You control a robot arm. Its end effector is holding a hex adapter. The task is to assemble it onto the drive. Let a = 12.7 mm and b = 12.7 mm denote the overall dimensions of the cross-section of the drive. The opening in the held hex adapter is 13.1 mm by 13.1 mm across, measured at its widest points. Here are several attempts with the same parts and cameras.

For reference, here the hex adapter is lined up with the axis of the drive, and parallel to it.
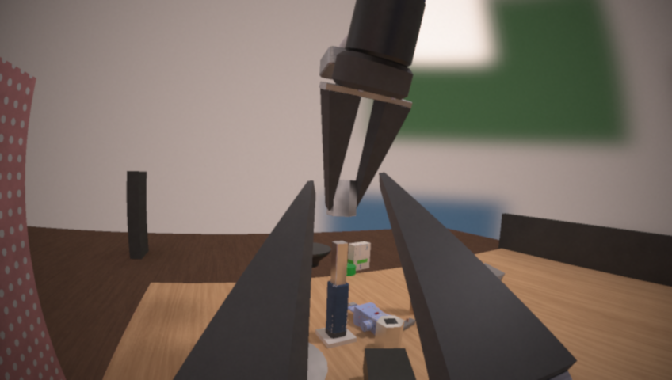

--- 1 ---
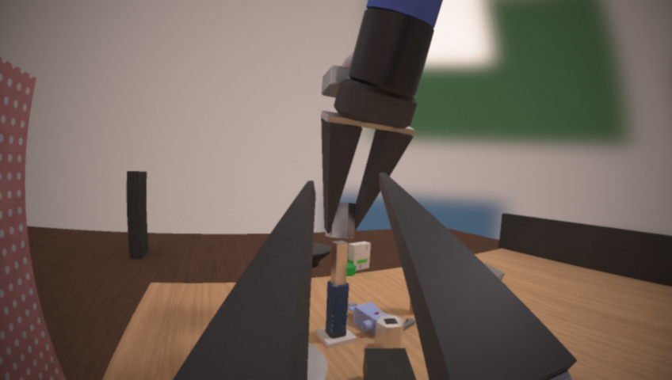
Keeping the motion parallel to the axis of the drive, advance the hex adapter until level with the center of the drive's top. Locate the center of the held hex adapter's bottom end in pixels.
(339, 241)

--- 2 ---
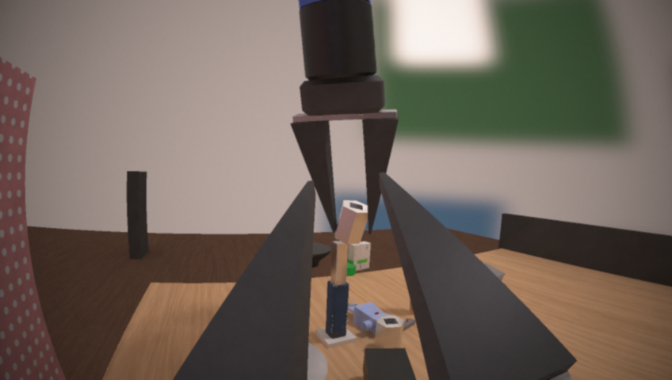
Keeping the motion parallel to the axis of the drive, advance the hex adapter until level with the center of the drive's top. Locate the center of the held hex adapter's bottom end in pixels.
(346, 242)

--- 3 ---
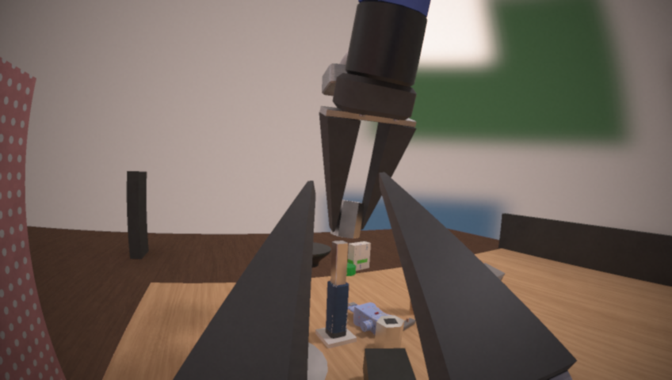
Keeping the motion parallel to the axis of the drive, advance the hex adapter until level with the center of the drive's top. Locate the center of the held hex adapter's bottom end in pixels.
(344, 242)

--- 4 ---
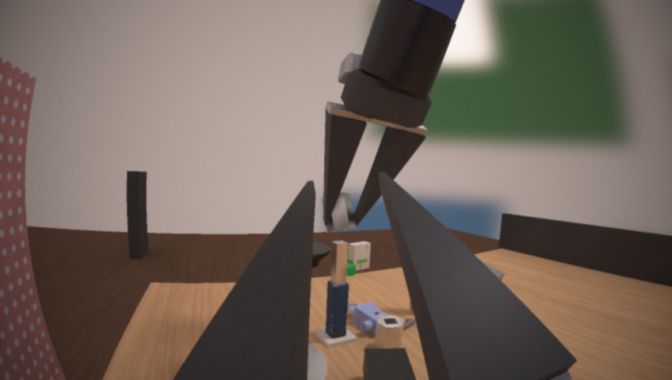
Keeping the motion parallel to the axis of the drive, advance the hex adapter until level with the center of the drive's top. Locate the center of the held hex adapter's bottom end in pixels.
(341, 242)

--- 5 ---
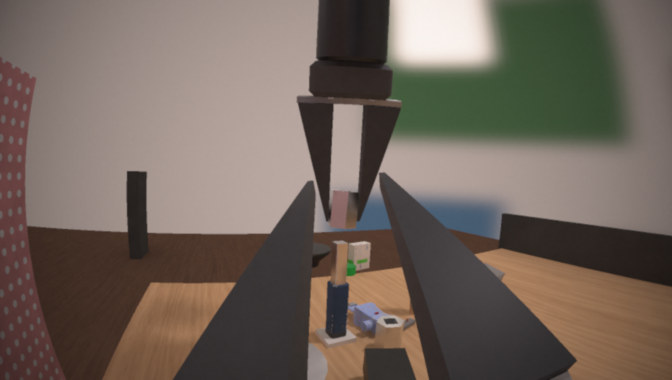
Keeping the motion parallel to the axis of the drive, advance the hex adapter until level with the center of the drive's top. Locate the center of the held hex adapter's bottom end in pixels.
(340, 243)

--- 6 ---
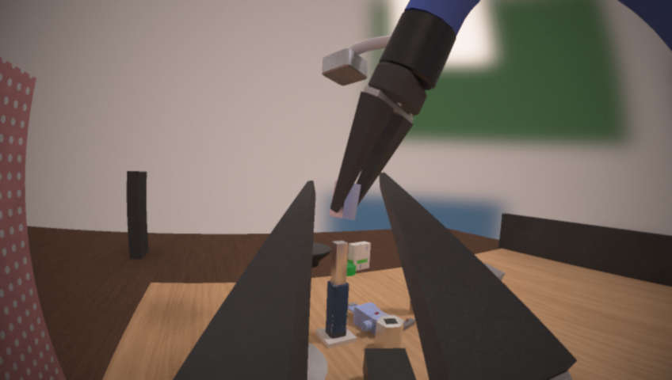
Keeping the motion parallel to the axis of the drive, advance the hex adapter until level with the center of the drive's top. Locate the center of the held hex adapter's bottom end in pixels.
(341, 242)

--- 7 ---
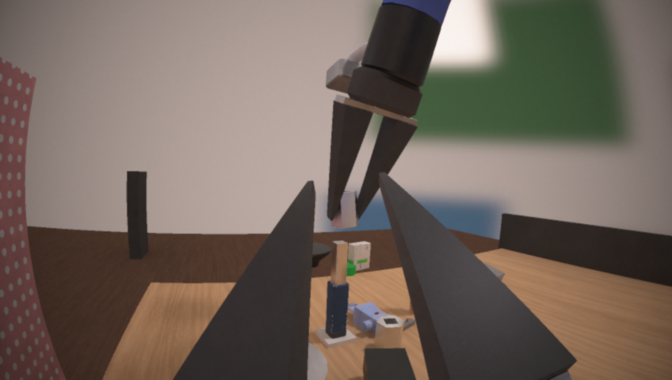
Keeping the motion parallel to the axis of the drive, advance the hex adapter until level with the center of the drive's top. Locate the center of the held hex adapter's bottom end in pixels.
(344, 241)
